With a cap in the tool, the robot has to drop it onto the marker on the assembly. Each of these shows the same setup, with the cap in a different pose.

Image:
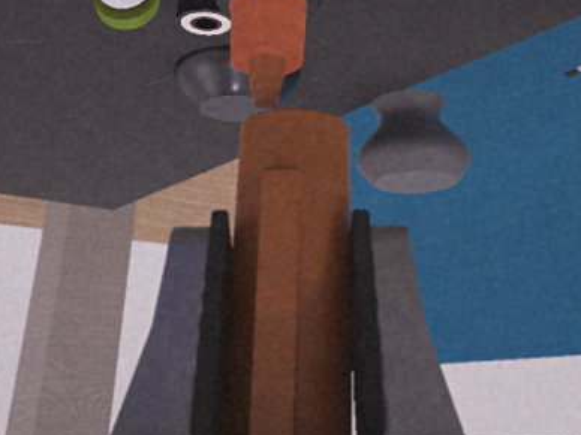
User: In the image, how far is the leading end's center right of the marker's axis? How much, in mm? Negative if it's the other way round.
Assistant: +4.2
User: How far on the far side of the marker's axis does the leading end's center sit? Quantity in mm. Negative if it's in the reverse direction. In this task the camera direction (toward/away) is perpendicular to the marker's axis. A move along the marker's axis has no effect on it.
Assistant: +0.8

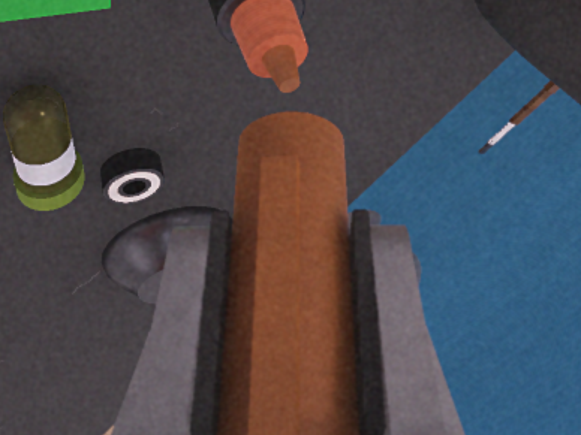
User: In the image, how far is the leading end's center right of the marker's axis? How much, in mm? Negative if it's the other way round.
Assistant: -2.8
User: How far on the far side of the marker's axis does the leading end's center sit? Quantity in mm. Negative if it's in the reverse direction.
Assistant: -4.5
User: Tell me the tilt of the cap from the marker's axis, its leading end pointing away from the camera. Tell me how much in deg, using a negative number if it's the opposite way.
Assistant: +5.2

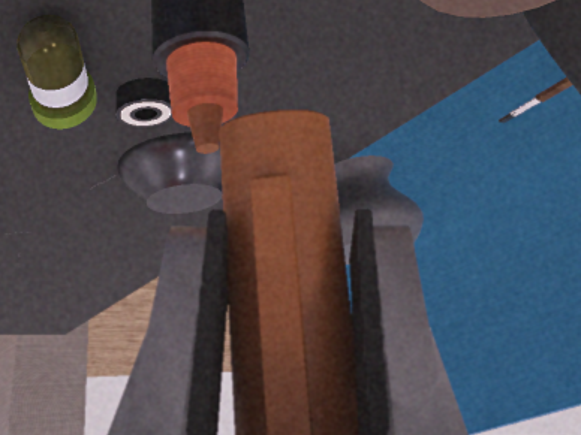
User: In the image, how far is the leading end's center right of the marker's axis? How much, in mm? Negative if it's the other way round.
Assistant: +9.8
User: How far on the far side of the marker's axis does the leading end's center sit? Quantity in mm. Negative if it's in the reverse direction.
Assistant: -14.3
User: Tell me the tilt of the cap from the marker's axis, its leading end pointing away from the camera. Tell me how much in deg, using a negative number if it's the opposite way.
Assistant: -12.9
